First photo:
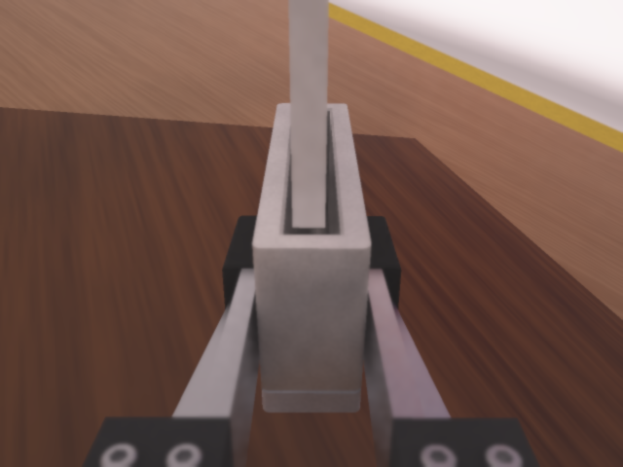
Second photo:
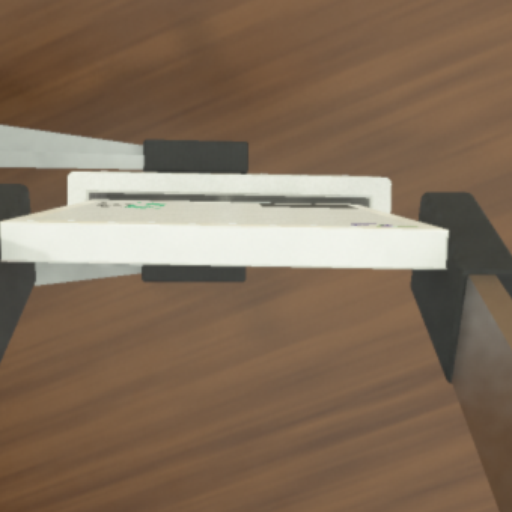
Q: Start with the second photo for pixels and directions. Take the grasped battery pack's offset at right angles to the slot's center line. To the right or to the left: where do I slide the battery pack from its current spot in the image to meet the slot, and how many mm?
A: To the right, 1.1 mm
